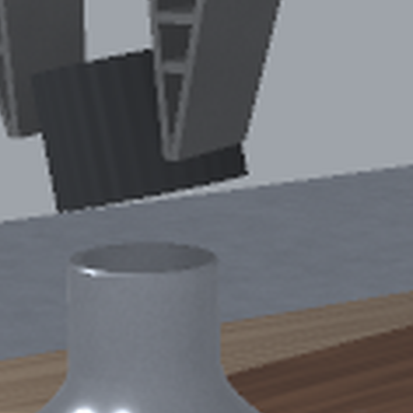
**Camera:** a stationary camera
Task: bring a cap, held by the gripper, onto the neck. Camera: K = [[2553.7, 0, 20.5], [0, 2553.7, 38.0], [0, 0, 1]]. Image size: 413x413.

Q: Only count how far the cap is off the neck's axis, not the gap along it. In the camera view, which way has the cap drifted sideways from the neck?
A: To the right
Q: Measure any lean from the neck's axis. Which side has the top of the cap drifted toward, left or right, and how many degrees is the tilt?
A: Left, 10°
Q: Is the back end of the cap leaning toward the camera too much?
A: No
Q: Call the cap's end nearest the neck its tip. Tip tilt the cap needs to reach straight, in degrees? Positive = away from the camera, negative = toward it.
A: +9°
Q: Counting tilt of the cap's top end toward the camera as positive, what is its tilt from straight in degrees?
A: -9°
